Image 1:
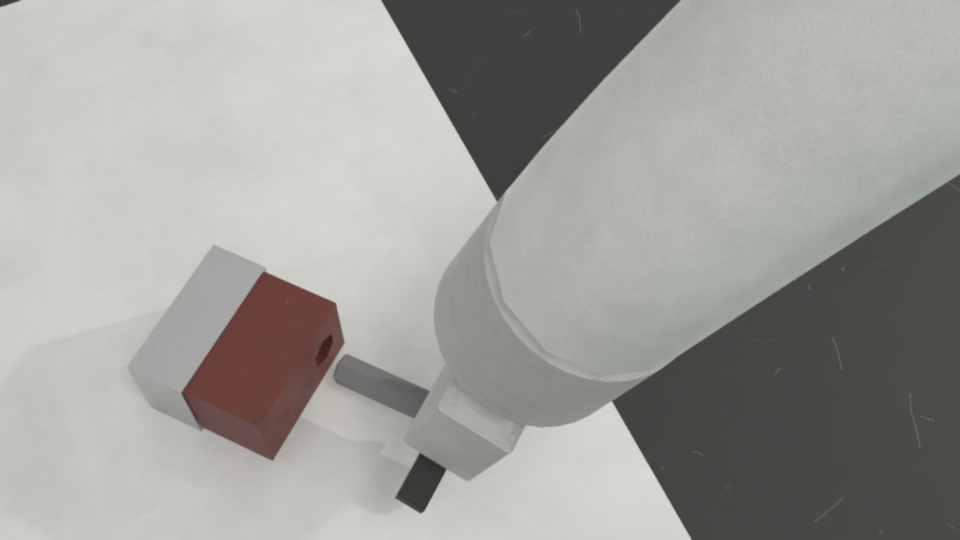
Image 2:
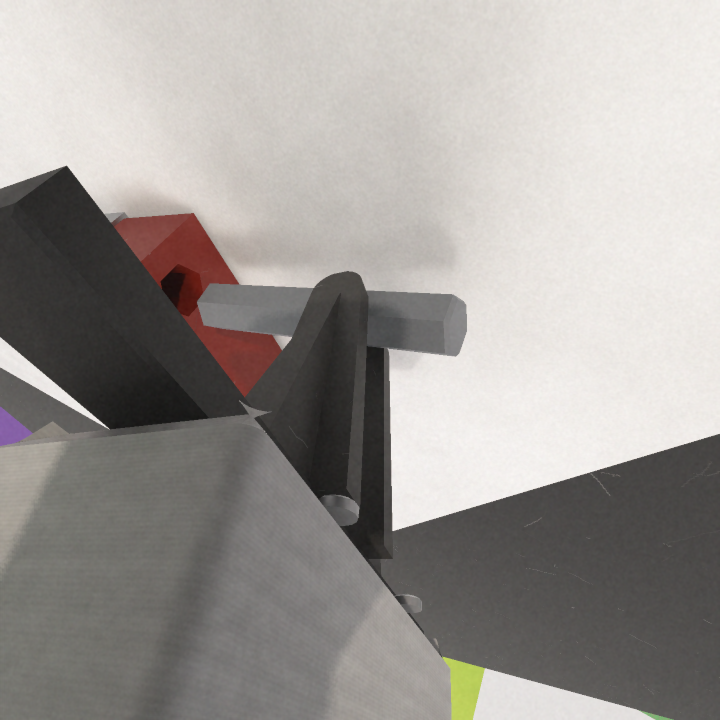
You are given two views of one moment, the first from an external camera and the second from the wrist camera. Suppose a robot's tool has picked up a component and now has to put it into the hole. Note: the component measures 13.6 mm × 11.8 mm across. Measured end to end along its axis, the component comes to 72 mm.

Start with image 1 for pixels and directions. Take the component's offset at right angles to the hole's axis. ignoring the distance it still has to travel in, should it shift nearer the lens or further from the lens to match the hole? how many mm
further from the lens, 2.4 mm

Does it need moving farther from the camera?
Yes.

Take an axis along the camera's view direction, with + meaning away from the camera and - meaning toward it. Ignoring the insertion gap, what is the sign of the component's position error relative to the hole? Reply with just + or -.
-

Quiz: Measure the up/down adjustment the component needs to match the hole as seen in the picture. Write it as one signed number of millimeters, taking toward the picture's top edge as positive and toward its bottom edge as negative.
+4.0 mm
